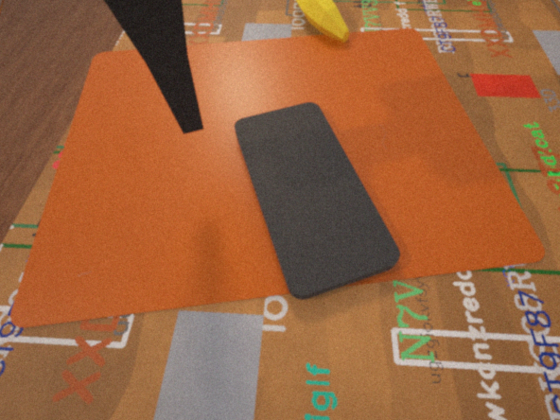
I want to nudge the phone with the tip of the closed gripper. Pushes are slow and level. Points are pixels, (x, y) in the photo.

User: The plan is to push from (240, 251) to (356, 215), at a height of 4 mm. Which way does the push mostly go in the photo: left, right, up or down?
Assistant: right

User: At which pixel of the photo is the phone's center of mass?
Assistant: (306, 184)

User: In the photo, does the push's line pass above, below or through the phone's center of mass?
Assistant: Below it

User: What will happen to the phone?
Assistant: It slides, and turns counterclockwise by about 40° (seen from above).
